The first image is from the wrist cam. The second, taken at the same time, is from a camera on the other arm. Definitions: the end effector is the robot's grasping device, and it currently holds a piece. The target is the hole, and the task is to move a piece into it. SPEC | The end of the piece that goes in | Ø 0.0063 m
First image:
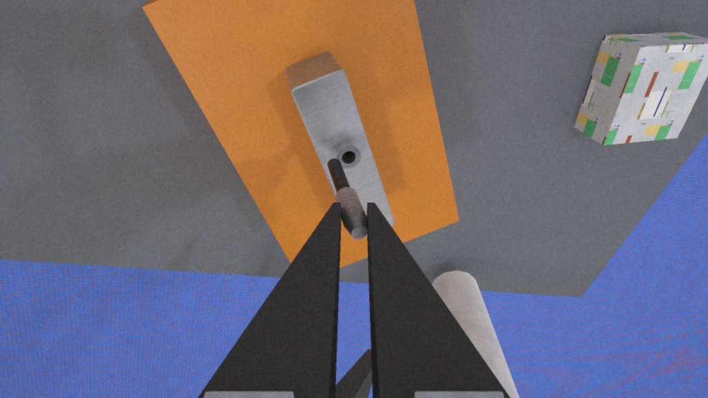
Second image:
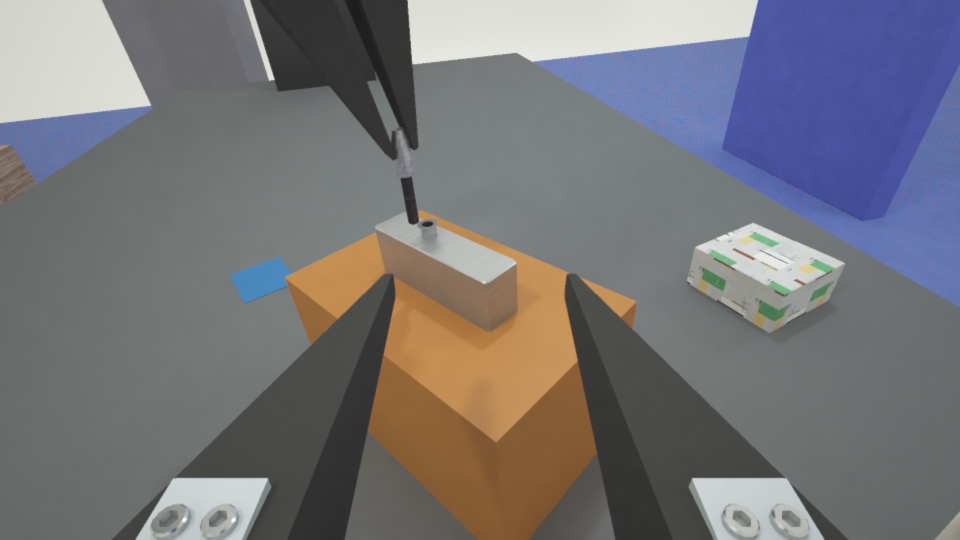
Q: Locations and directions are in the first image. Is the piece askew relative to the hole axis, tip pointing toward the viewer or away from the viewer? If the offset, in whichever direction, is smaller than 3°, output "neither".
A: neither
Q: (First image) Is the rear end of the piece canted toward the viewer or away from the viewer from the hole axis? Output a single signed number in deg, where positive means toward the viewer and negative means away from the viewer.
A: 0
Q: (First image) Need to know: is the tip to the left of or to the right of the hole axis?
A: left
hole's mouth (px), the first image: [348, 157]
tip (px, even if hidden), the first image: [333, 163]
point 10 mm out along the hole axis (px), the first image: [353, 167]
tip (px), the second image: [413, 222]
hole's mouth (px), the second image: [427, 224]
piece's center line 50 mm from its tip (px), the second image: [399, 138]
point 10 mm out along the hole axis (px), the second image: [425, 209]
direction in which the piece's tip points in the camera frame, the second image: [0.07, 0.82, 0.57]
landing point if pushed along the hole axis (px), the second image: [414, 228]
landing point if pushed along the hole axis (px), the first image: [332, 159]
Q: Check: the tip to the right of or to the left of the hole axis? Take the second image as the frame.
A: left
